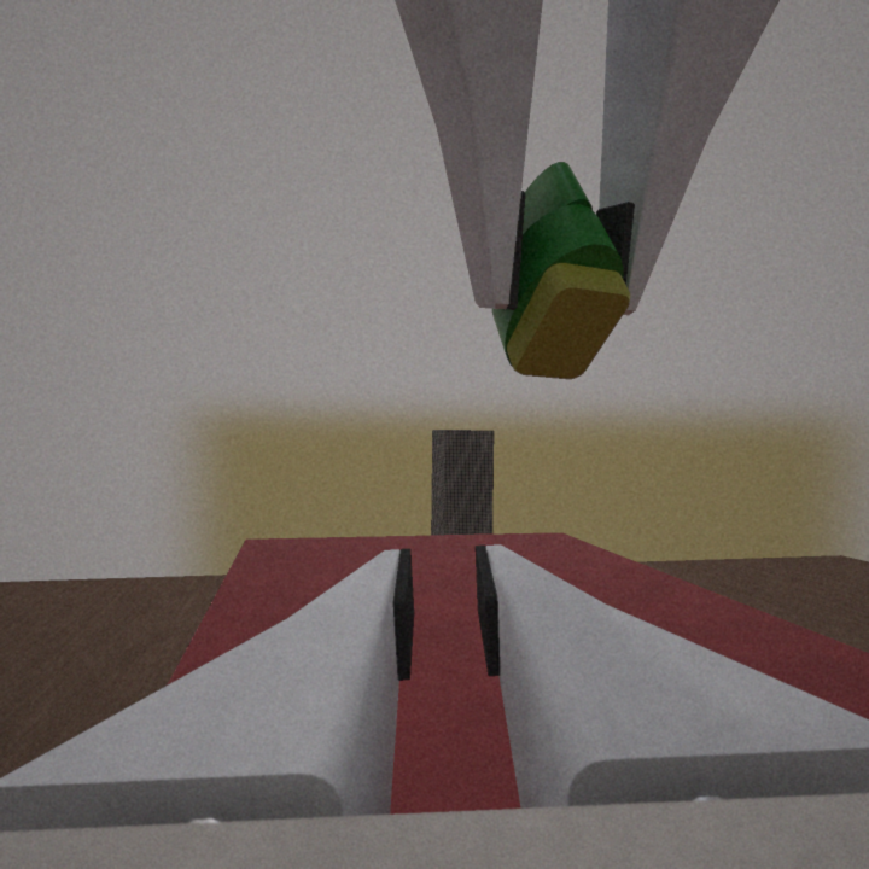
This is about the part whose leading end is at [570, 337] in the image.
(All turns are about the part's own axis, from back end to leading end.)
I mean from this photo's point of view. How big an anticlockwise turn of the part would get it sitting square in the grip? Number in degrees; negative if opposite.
+5
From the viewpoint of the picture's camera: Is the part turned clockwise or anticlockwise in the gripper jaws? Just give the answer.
Clockwise
